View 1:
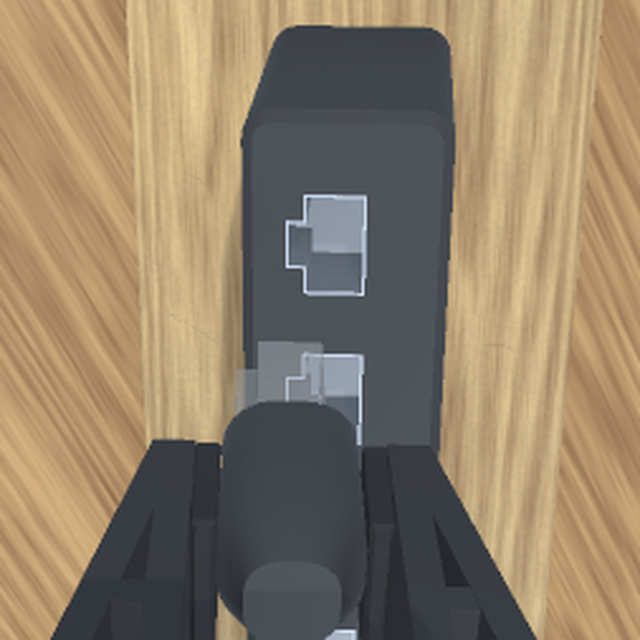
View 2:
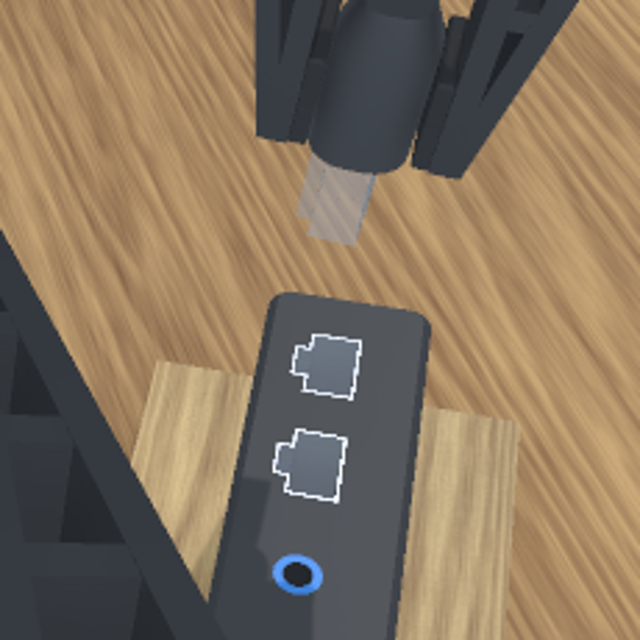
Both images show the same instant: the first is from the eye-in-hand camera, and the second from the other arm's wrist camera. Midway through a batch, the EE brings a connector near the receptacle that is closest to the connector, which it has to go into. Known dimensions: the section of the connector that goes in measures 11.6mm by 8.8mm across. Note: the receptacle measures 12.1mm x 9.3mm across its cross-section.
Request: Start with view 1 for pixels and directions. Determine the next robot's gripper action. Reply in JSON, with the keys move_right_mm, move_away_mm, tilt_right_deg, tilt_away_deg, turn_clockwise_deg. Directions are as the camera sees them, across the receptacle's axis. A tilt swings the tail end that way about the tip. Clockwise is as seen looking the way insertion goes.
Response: {"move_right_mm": 2.6, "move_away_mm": -4.2, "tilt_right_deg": -5, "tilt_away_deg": -3, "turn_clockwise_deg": -2}
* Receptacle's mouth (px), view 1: (334, 245)
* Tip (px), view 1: (288, 390)
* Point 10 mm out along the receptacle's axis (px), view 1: (330, 273)
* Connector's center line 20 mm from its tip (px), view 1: (290, 485)
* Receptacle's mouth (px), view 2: (332, 365)
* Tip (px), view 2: (337, 213)
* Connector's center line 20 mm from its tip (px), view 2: (366, 112)
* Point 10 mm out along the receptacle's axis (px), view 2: (340, 323)
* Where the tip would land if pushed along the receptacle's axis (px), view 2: (309, 379)
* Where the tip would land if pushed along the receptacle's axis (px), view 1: (308, 274)
